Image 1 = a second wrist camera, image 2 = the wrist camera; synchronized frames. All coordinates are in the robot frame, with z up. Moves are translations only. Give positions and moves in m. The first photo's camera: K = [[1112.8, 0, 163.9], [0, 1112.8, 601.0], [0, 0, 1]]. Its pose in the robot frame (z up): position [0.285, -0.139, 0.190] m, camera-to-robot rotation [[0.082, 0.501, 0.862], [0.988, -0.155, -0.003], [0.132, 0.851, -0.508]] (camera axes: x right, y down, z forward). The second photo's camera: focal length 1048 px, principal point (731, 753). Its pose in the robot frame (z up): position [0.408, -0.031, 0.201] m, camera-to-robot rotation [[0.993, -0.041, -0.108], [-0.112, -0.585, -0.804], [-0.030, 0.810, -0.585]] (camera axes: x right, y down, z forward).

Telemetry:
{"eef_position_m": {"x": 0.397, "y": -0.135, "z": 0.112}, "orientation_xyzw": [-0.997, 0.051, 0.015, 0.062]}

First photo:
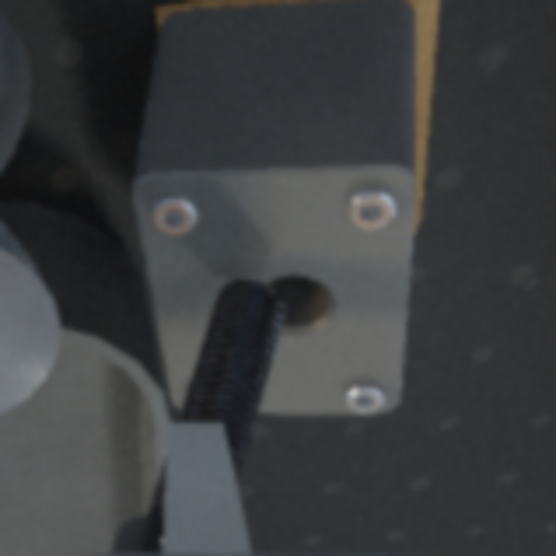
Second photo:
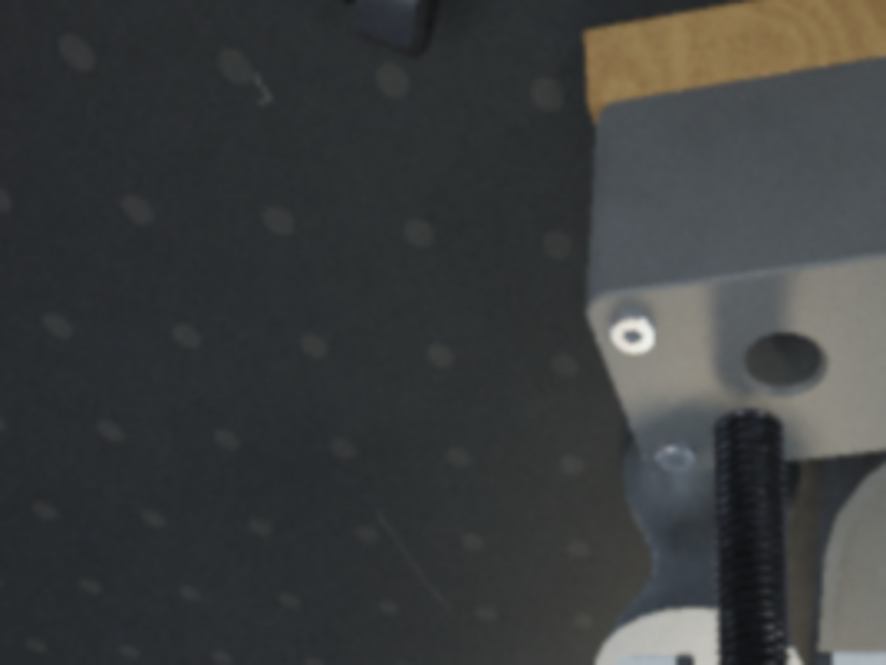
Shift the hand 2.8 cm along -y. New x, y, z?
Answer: {"x": 0.397, "y": -0.163, "z": 0.112}
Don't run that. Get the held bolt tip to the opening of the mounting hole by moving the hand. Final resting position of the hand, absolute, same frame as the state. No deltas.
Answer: {"x": 0.402, "y": -0.128, "z": 0.109}
